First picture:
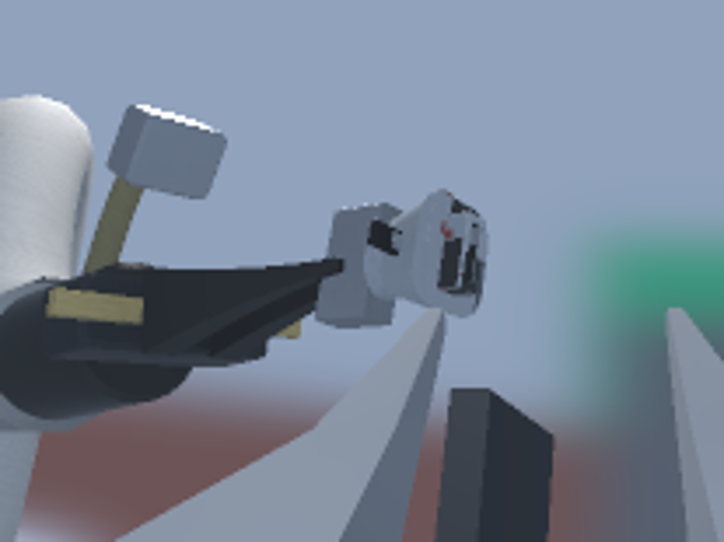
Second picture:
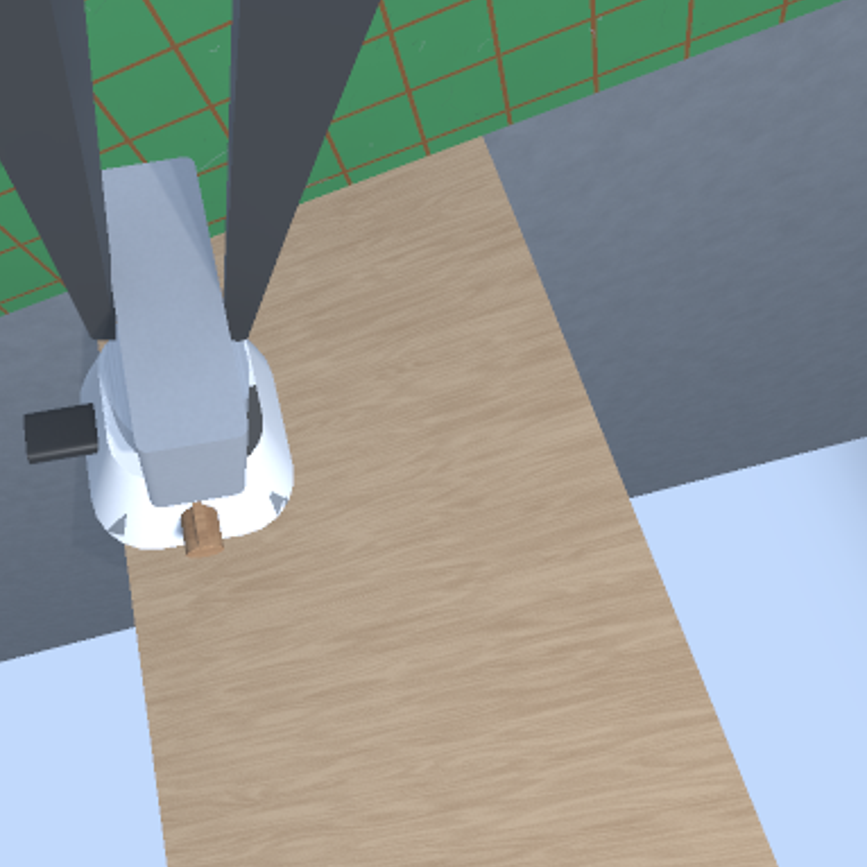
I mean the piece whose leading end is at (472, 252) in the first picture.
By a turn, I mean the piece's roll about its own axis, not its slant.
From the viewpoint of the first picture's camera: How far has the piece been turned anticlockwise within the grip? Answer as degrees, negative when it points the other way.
-10
